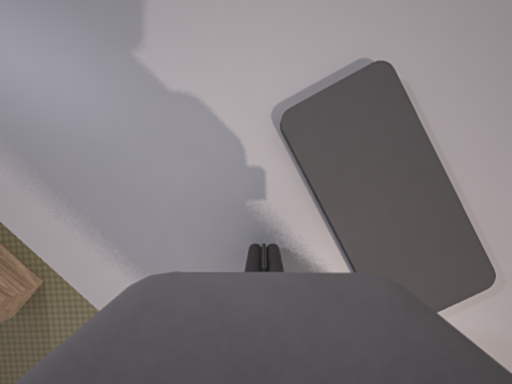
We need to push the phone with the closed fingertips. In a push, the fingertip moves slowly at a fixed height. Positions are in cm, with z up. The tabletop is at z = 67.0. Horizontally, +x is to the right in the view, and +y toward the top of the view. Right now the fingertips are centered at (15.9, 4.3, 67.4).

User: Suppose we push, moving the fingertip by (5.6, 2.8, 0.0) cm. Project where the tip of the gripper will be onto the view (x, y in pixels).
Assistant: (360, 212)

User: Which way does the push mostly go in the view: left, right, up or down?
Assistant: right

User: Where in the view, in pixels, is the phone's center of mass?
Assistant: (384, 198)

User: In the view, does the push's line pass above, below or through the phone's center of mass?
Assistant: Through it

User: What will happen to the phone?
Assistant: It slides along with almost no turn.

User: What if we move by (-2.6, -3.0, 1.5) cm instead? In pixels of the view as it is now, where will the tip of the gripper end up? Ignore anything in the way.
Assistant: (215, 322)

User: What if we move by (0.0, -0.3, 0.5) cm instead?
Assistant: (264, 267)
